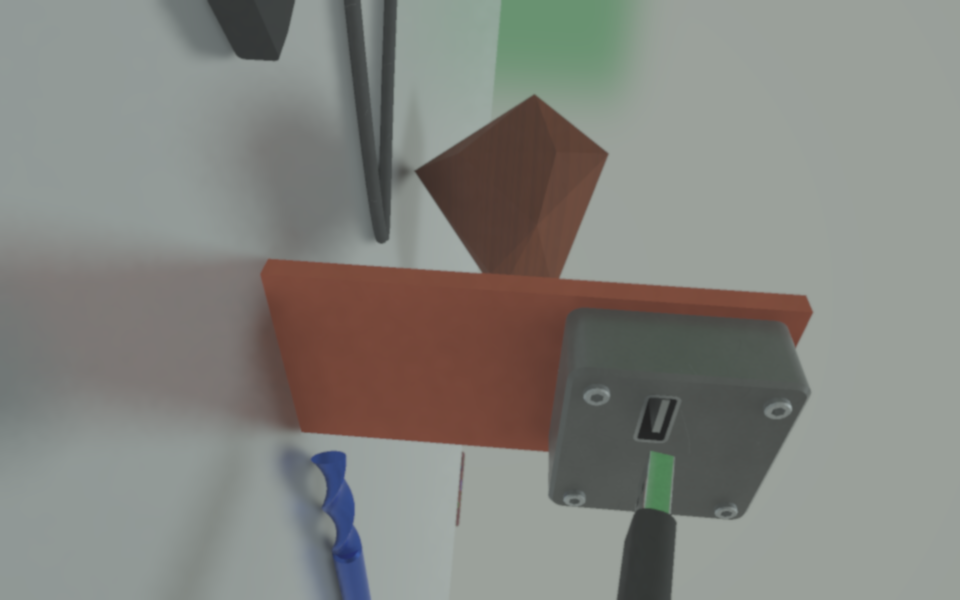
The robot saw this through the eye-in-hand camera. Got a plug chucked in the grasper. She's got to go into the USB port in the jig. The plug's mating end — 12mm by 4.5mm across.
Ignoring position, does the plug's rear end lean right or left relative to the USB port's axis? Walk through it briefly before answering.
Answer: Leading end at x=655, y=470
20 mm back along its center line: x=645, y=575
If it were straight, that would be at x=670, y=577
The difference has a component of 24.7 px left
At about 6.35 px/mm, that's 24.7 / 6.35 = 3.9 mm
Its rear end leans asin(3.9 / 20) = 11° that way, so its leading end points right
Answer: left

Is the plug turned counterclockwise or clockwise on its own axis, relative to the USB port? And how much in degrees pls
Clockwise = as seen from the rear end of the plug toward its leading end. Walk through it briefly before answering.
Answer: Across its leading end, its midline runs from x=643, y=467 to x=668, y=473
Matched to the USB port, that would run from x=643, y=467 to x=668, y=473
So it's rolled about 0°
Answer: 0°

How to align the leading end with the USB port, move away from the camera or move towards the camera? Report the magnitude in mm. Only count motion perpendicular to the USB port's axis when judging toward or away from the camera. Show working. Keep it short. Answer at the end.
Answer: Leading end at x=655, y=470, USB port at x=656, y=419
Gap along the axis ≈ 8.0 mm
Pushed straight in, it lands at x=651, y=435
Its miss has a component of 14.9 px away from the camera
Scale that way ≈ 3.24 px/mm
Offset = 14.9 / 3.24 = 4.6 mm
Answer: 4.6 mm towards

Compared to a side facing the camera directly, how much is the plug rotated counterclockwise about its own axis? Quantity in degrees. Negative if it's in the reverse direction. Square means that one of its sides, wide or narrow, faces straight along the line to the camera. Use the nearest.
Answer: -8
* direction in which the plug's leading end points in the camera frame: [0.27, -0.67, 0.69]
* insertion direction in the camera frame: [0.08, -0.67, 0.74]
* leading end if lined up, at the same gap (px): x=661, y=455
